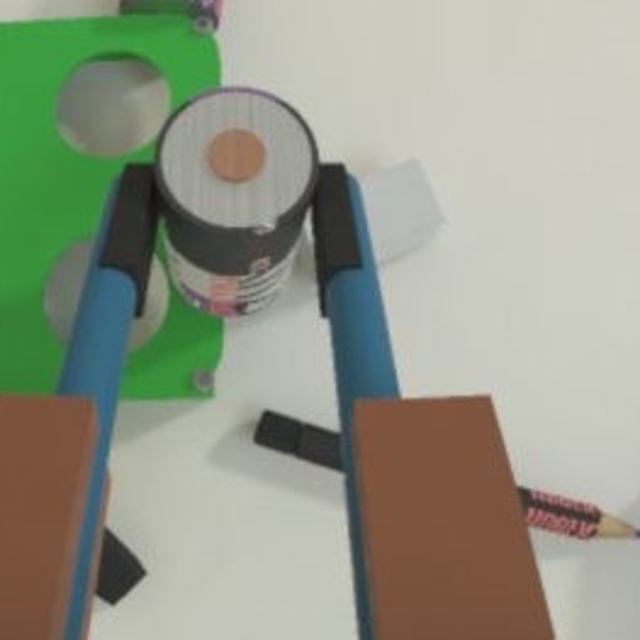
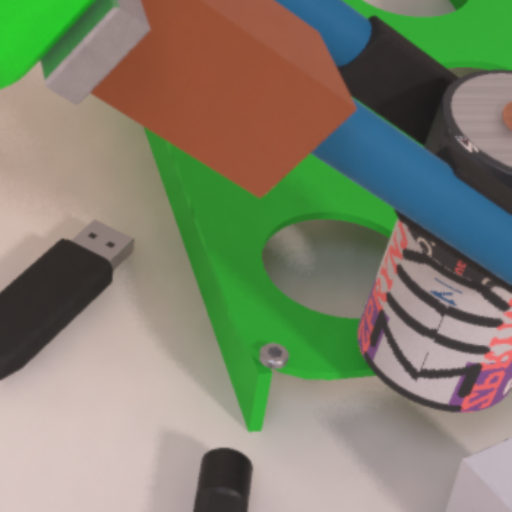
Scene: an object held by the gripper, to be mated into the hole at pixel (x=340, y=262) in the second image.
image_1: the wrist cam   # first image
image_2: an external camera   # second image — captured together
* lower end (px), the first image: x=229, y=258
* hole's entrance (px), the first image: x=104, y=294
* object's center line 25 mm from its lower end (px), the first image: x=231, y=223
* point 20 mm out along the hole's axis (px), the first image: x=89, y=277
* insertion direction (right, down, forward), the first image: [0.00, 0.35, 0.94]
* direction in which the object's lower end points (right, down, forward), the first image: [-0.05, 0.42, 0.90]
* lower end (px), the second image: x=435, y=351
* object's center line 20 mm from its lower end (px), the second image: x=464, y=283
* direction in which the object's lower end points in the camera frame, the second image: [-0.12, 0.76, 0.64]
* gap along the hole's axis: 5.8 mm
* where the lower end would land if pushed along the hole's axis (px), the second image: x=430, y=371
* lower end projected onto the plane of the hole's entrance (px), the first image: x=230, y=263
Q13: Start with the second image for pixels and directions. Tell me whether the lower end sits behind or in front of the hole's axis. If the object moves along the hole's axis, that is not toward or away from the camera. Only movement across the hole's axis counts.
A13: in front
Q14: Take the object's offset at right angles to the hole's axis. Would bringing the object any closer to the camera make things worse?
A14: Yes
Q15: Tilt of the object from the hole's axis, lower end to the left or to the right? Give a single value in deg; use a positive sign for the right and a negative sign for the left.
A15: -5
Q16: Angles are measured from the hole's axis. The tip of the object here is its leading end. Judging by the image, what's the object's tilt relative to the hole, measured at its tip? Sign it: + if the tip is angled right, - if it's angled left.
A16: -5°
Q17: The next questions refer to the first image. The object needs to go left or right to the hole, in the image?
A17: Left
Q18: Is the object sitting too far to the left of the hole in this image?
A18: No
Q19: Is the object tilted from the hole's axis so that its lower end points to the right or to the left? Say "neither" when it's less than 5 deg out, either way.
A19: neither
